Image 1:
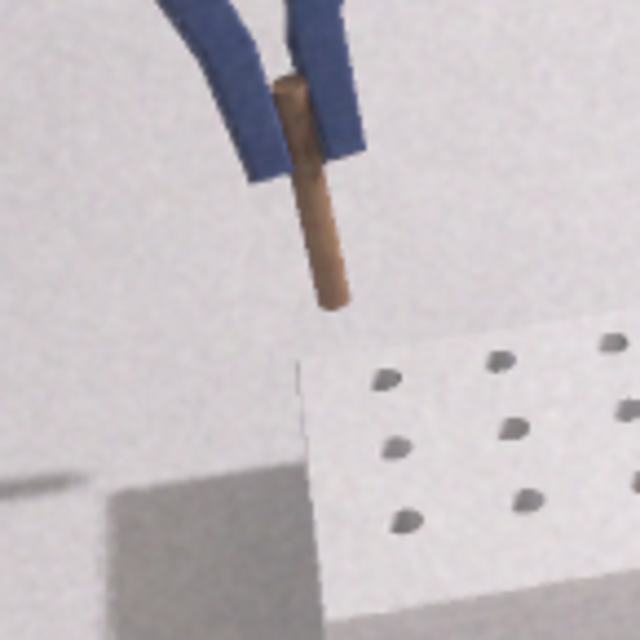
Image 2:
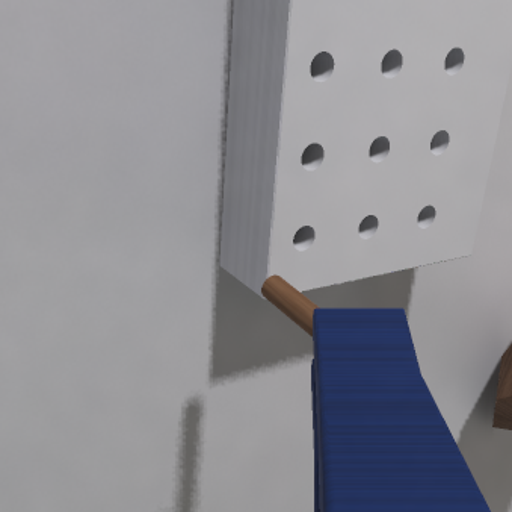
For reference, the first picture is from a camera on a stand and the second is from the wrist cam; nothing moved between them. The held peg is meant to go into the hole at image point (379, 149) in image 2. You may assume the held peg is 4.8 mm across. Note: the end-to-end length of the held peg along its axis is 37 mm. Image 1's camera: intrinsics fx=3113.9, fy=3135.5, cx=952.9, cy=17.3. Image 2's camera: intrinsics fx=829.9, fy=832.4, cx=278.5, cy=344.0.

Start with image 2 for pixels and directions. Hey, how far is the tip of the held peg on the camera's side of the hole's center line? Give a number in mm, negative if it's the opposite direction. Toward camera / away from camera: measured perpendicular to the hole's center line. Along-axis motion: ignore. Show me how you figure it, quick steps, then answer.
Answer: Image 2: tip at [272, 286], hole at [379, 149]
Image 1: tip at [334, 300], hole at [511, 429]
Let g be the gap along the axis, d the offset away from image 2's camera, and s the offset downward in image 2
s ≈ 32.2 mm
In image 2 it looks -7.8 mm out along the axis: 0.69 g + 0.71 d - 0.1 s = -7.8
In image 1 it looks 21.2 mm out along the axis: 0.8 g - 0.53 d + 0.27 s = 21.2
Solving: g = 6.9 mm, d = -13.2 mm
=> 13.2
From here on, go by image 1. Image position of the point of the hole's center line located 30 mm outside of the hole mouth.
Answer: [490, 247]
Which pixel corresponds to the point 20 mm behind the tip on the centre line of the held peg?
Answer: [309, 184]
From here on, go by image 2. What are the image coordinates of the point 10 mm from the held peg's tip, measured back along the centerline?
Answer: [303, 312]
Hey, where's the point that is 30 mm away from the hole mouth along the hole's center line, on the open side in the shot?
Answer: [492, 199]
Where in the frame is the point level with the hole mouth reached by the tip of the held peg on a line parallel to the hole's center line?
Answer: [252, 272]
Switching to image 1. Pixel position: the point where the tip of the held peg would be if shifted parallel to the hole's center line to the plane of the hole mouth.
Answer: [340, 339]
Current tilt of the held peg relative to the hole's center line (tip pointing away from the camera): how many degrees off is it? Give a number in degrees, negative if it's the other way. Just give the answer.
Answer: 1
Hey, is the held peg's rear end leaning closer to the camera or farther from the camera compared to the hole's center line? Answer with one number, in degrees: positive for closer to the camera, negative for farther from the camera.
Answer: 1
